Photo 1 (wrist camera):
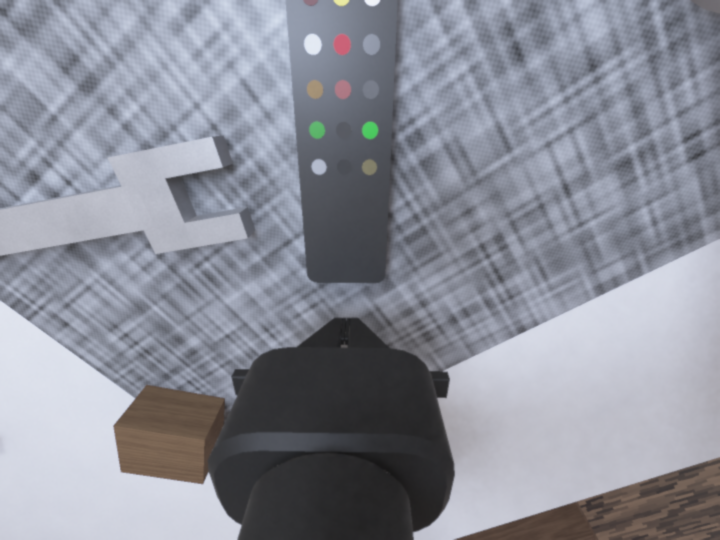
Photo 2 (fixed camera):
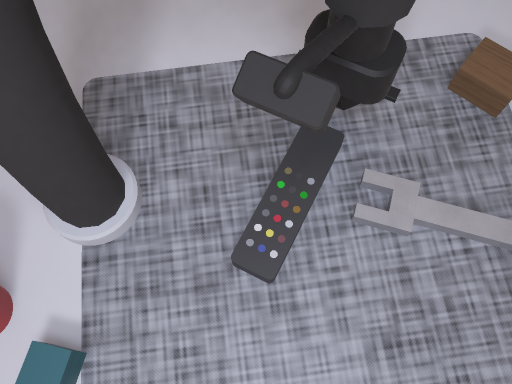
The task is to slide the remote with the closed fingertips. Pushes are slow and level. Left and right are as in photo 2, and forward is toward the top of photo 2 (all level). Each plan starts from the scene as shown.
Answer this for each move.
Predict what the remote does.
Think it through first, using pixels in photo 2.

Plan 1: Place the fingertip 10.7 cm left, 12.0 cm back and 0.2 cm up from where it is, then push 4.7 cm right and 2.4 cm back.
Center of mass: (289, 196)
Path: (233, 214) to (283, 239)
Looking along the push, its line passes 4.1 cm right of the center of mass.
Pushing on the right turns it counterclockwise.
Answer: It slides, and turns counterclockwise by about 25° (seen from above).

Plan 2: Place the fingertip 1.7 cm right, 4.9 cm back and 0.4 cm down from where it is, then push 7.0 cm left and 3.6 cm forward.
Center of mass: (289, 196)
Path: (357, 150) to (287, 120)
Looking along the push, its line passes 7.8 cm right of the center of mass.
Pushing on the right turns it counterclockwise.
Answer: It slides, and turns counterclockwise by about 35° (seen from above).

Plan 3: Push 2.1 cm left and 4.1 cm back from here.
Center of mass: (289, 196)
Path: (337, 106) to (319, 141)
Looking along the push, its line passes 0.1 cm left of the center of mass.
That leaves almost no lever to turn it.
Answer: It slides along with almost no turn.

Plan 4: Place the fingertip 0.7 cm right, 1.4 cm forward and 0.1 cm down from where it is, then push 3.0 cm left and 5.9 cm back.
Center of mass: (289, 196)
Path: (343, 95) to (317, 144)
The line of the push goes through the center of mass.
That leaves almost no lever to turn it.
Answer: It slides along with almost no turn.

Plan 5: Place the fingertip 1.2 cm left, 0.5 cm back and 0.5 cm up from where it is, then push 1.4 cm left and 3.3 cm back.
Center of mass: (289, 196)
Path: (327, 108) to (315, 136)
The line of the push goes through the center of mass.
That leaves almost no lever to turn it.
Answer: It slides along with almost no turn.
